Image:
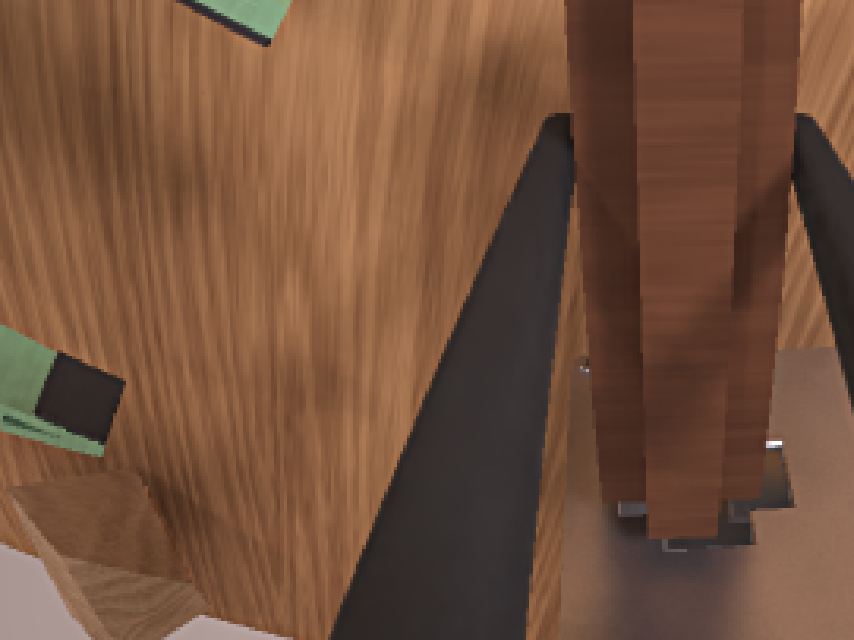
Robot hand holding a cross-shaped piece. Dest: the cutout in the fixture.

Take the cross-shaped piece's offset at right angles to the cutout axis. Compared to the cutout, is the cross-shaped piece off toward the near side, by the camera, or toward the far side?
Toward the near side, 6 mm.
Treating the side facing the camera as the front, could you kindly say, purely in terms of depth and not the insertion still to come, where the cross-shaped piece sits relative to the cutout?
In front of it
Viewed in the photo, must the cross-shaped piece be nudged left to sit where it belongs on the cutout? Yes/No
No
